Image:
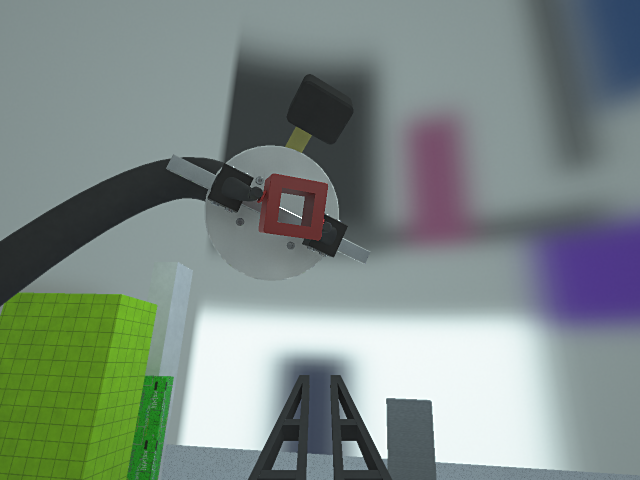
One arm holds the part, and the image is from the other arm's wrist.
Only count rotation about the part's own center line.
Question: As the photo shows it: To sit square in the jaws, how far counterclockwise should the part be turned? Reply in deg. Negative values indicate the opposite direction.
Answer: -17

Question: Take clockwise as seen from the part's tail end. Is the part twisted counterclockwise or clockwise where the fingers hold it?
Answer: clockwise

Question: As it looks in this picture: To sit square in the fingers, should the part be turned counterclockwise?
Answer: no
